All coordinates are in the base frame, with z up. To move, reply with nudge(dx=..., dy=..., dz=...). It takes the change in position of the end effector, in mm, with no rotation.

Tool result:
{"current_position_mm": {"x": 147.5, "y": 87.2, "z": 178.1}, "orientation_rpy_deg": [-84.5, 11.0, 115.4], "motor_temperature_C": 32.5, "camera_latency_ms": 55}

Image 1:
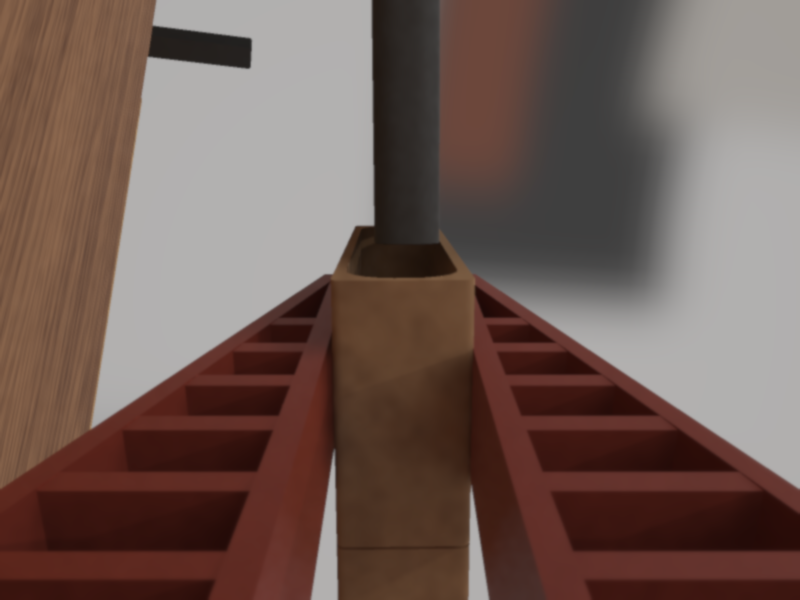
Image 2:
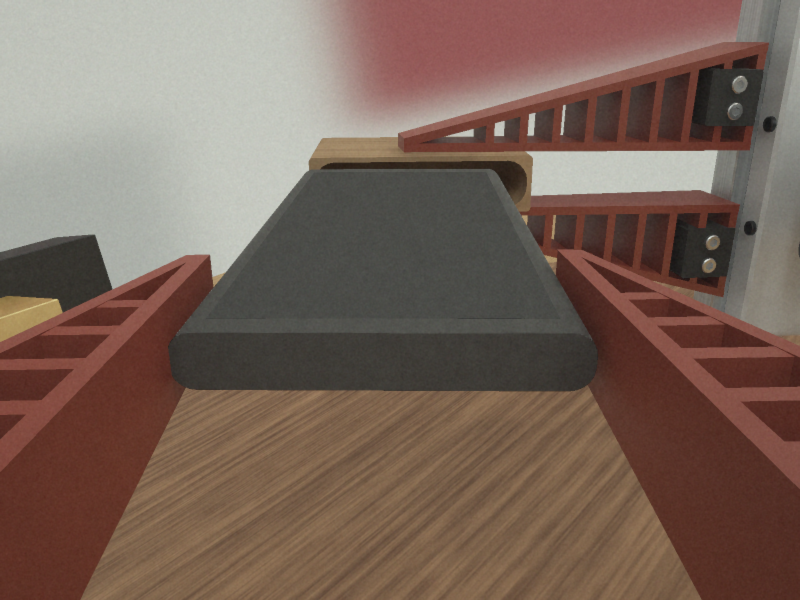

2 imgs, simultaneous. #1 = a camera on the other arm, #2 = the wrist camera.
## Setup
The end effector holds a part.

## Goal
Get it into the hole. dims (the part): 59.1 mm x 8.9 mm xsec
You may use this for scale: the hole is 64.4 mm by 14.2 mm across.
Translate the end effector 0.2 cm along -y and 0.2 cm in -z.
nudge(dx=0.0, dy=-2.0, dz=-2.0)
